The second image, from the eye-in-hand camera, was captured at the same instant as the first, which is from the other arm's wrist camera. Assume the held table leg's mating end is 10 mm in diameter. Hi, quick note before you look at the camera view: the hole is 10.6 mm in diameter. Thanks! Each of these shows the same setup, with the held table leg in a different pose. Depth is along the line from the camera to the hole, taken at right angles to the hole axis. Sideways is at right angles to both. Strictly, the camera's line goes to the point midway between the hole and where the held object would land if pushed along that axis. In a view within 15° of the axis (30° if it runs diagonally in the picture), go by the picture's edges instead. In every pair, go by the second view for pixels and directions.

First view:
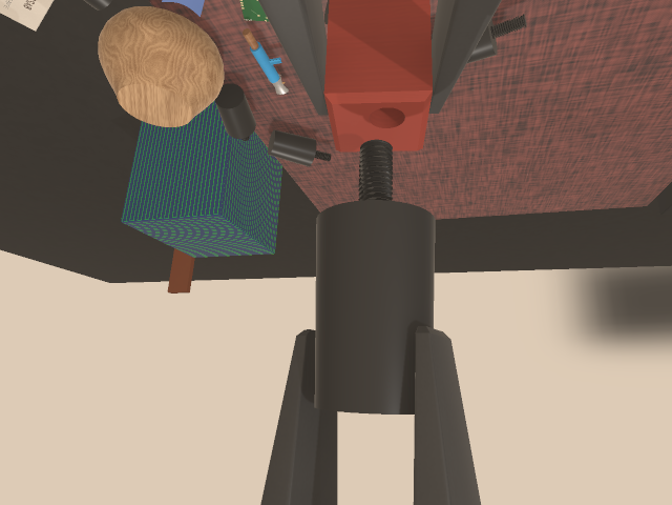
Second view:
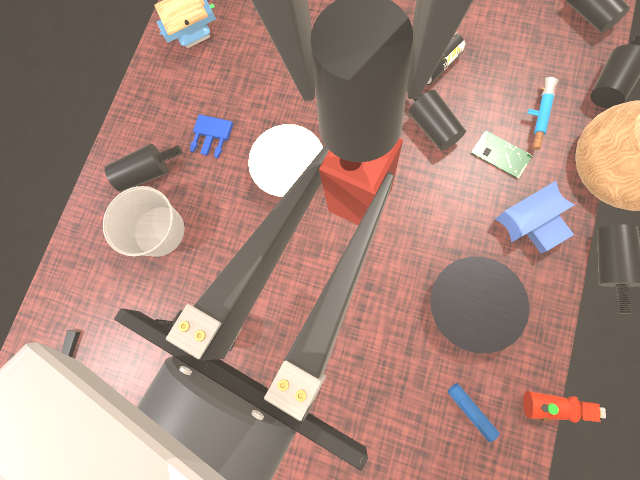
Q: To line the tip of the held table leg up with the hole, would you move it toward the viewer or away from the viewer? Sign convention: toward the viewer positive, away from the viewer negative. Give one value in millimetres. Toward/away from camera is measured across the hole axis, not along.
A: 1.6
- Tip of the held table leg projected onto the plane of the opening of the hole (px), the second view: (359, 157)

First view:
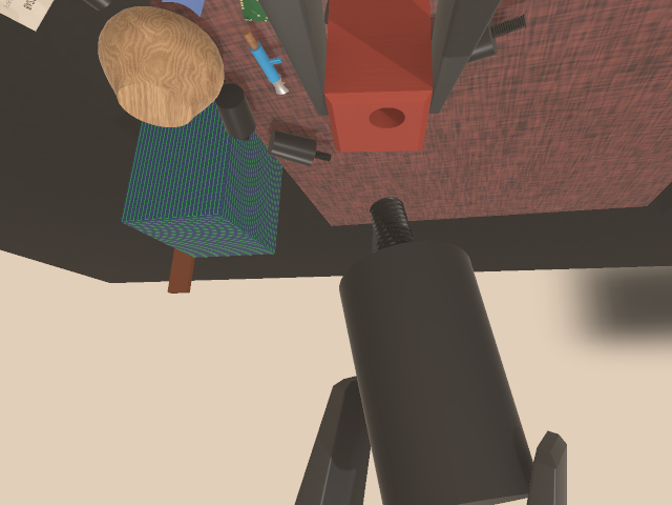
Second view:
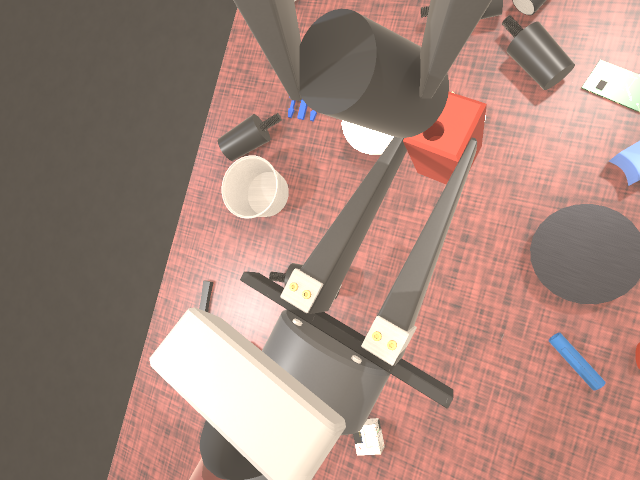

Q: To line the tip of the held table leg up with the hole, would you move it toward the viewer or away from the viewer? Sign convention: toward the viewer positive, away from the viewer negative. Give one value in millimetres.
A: 1.9
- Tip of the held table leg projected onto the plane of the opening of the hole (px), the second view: (435, 126)

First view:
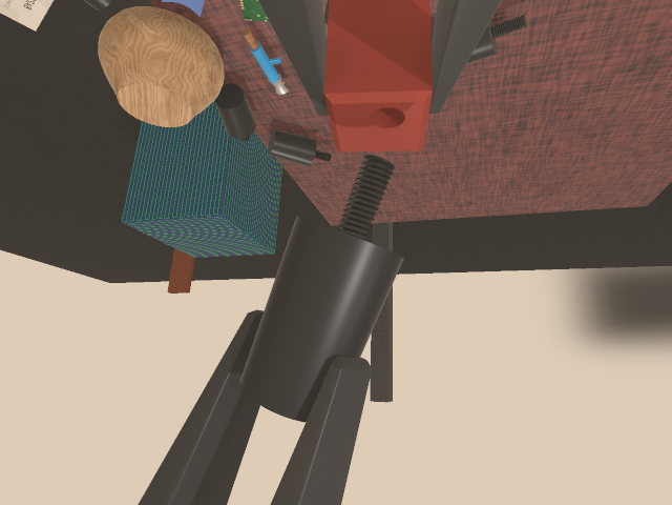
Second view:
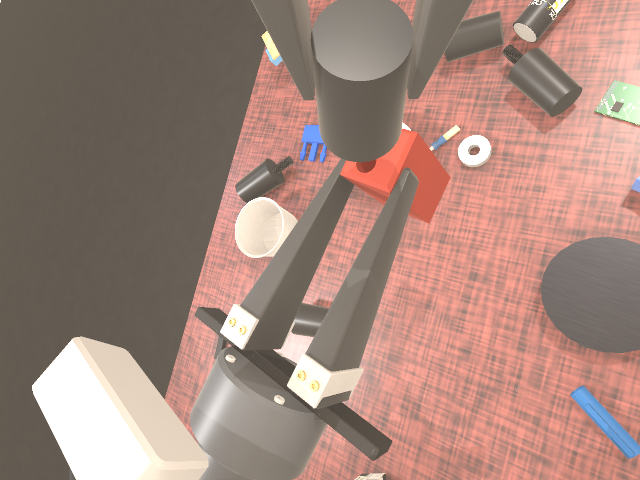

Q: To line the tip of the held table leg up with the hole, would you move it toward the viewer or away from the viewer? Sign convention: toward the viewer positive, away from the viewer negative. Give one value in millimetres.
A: -1.2
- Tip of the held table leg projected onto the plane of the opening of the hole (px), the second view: (370, 159)

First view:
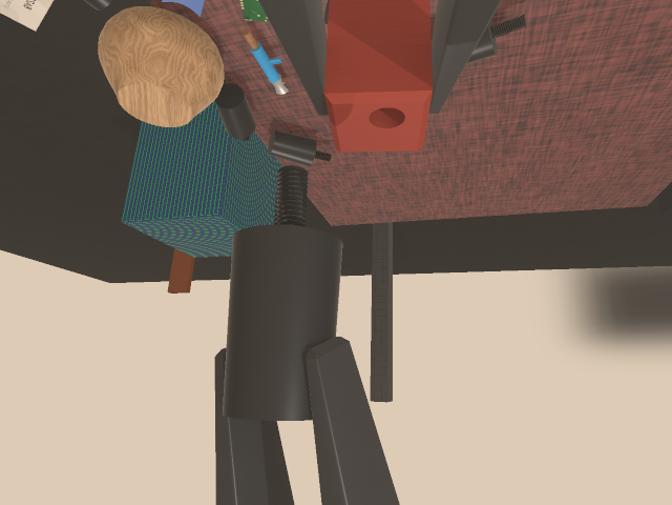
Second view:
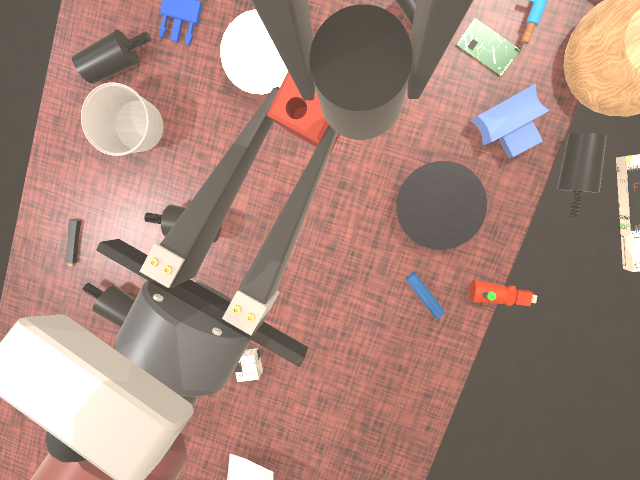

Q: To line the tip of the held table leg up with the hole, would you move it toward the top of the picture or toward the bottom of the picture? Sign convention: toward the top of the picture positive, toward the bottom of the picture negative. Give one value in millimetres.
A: 3.3
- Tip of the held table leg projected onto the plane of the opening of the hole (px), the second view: (361, 113)

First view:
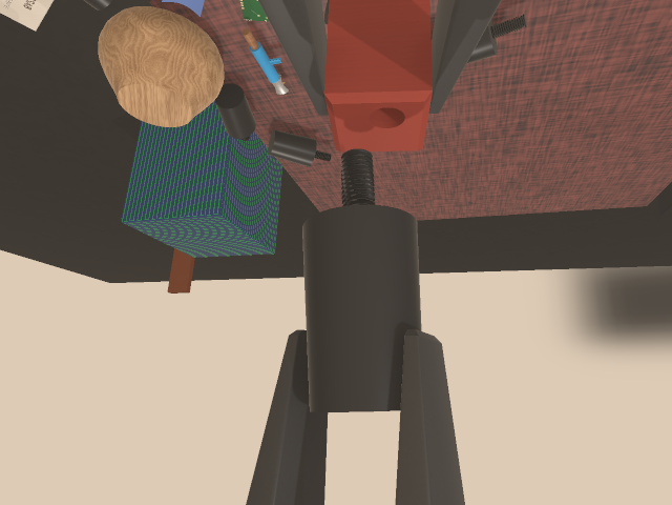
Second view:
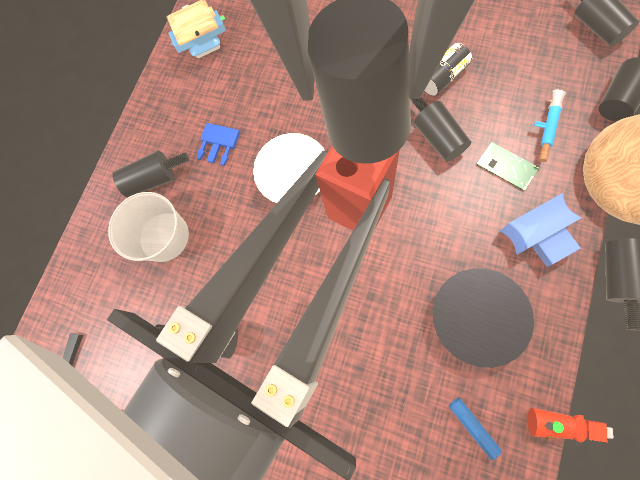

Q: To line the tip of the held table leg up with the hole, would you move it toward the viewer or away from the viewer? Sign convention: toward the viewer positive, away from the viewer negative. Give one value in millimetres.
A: 2.2
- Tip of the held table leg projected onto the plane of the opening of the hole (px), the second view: (371, 160)

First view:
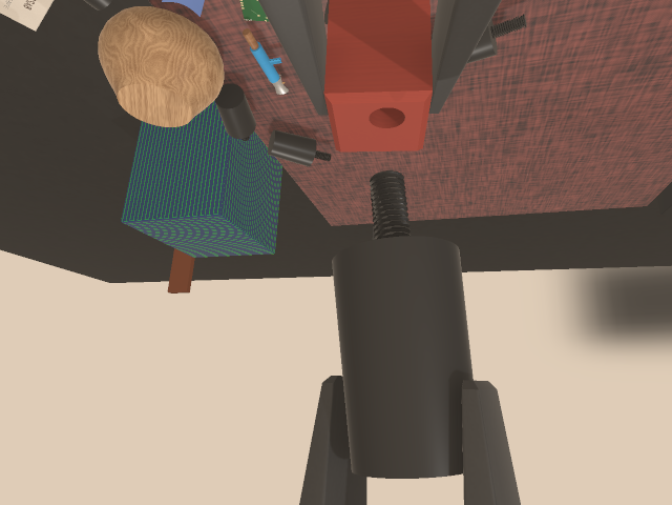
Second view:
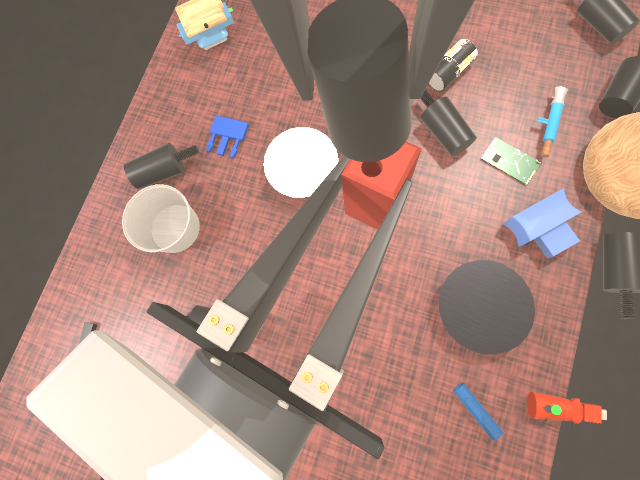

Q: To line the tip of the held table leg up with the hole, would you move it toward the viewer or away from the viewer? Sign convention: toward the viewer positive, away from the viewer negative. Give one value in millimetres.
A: 0.0
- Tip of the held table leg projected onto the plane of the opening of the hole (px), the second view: (371, 167)
